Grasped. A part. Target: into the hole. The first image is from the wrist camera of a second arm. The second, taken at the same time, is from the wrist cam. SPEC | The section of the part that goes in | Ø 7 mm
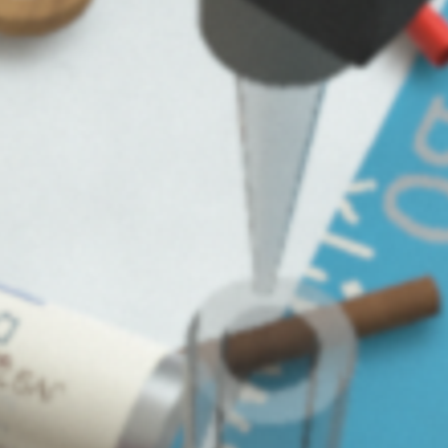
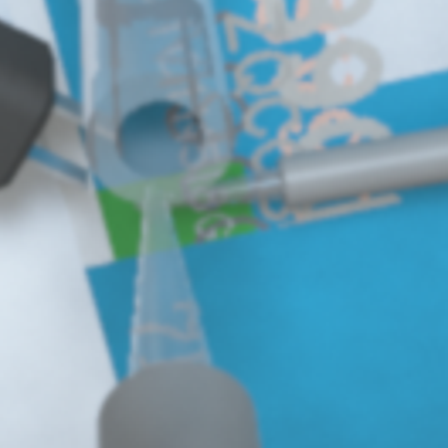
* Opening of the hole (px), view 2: (159, 140)
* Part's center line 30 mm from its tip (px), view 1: (284, 35)
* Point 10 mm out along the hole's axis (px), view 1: (276, 279)
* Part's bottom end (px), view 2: (154, 189)
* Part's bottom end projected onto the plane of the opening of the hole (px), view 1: (259, 344)
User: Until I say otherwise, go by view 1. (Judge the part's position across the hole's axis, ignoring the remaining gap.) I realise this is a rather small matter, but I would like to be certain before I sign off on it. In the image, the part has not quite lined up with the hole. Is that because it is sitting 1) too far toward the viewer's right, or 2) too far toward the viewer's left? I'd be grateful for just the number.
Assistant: 2
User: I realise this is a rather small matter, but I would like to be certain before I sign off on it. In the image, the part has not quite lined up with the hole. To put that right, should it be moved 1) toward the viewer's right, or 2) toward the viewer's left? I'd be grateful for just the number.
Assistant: 1
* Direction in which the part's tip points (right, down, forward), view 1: [0.03, 0.45, 0.89]
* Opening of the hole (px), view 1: (270, 348)
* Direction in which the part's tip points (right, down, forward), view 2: [0.00, -0.63, 0.78]
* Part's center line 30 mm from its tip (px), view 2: (174, 408)
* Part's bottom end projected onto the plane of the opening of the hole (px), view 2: (149, 142)
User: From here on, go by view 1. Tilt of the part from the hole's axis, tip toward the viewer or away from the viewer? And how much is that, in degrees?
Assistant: 0.0°
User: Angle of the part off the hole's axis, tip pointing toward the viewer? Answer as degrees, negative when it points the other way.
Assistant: 0.0
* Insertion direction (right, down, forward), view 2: [0.00, -0.63, 0.78]
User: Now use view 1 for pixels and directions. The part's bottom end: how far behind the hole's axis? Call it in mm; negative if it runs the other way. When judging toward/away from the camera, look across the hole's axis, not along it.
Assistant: 0
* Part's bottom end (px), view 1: (263, 289)
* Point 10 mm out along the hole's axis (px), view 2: (166, 198)
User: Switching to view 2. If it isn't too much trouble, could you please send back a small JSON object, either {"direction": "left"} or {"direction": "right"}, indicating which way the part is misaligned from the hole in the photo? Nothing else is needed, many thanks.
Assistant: {"direction": "left"}
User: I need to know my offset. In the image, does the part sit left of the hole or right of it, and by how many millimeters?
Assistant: Left of it, 1 mm
